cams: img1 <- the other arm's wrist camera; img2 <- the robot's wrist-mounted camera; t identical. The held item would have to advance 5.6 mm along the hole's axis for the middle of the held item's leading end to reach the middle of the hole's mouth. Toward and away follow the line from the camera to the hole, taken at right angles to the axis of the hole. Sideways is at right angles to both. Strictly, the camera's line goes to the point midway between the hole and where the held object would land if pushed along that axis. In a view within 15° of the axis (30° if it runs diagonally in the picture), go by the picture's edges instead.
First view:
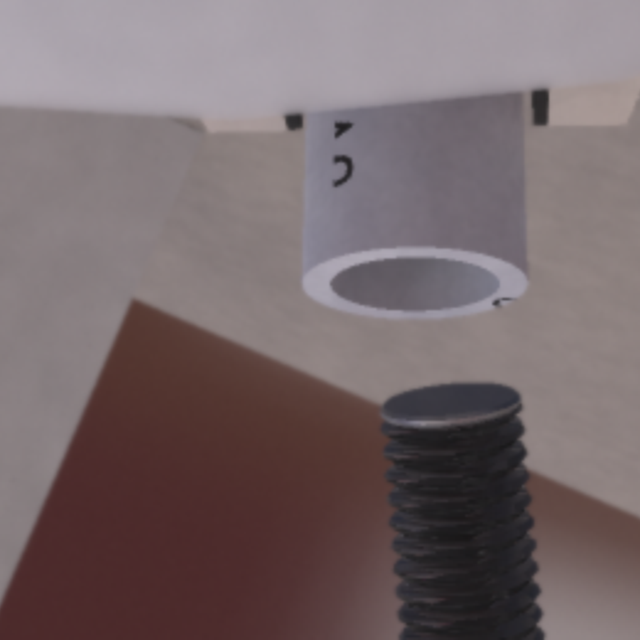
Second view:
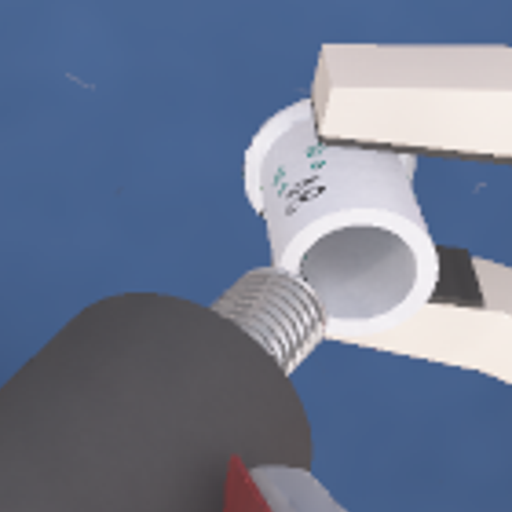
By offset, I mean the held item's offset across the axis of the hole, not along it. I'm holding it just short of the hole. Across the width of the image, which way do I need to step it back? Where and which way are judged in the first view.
To the left.
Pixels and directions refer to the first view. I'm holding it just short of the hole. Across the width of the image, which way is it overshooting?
To the right.
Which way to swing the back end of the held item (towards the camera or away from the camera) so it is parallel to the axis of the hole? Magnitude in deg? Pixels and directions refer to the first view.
29° towards
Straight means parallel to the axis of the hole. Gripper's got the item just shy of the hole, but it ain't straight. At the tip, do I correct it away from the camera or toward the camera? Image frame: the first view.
Away
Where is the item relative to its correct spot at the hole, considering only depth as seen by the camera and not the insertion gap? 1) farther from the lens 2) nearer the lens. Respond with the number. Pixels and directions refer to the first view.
1
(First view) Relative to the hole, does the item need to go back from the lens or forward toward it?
Forward toward the lens, 7.4 mm.
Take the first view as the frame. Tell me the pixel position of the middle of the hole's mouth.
[415, 285]
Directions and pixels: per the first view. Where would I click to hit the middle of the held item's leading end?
[450, 398]
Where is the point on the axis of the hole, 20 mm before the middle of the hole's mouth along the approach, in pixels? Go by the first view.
[415, 598]
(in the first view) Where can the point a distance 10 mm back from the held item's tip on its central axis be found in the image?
[463, 543]
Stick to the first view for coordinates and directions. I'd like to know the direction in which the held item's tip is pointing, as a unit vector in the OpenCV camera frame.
[-0.09, -0.99, -0.05]
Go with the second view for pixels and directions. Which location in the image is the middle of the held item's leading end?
[279, 309]
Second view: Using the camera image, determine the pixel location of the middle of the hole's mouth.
[356, 273]
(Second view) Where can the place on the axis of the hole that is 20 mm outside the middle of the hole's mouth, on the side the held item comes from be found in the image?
[386, 380]
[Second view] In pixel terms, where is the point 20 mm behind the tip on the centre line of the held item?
[184, 405]
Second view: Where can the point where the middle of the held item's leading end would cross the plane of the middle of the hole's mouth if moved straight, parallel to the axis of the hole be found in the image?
[274, 282]
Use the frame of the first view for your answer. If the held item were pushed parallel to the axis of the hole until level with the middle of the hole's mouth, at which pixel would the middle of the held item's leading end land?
[449, 319]
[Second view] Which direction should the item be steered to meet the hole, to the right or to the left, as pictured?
It should be steered to the right.
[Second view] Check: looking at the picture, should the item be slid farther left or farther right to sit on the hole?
Farther right
